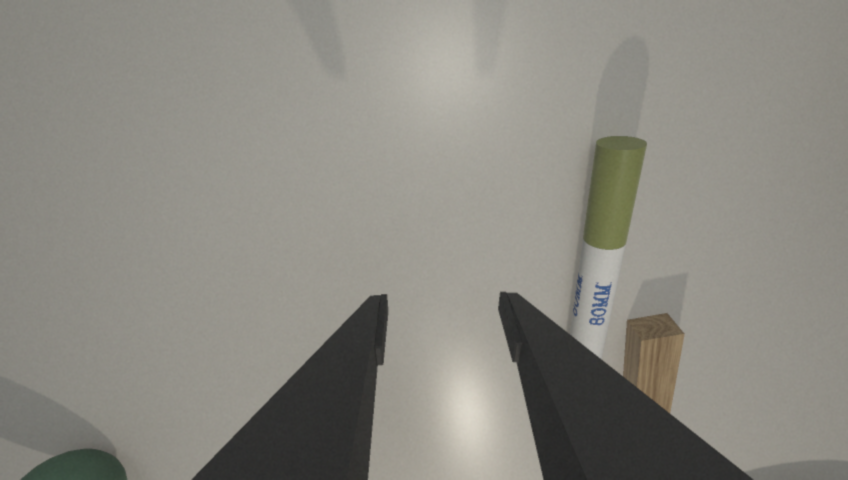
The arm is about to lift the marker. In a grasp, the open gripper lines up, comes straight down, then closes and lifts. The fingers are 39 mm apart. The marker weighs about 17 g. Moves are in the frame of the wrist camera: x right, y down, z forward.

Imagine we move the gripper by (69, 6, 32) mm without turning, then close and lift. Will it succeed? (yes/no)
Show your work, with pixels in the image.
Open fingertips: (553, 303) and (642, 301)
Their height above the table: 13 mm
Way in: clear.
The fingers overlap it by 3 mm from their tips.
They meet a corner or a slope.
That's too steep for friction to hold.
Answer: no
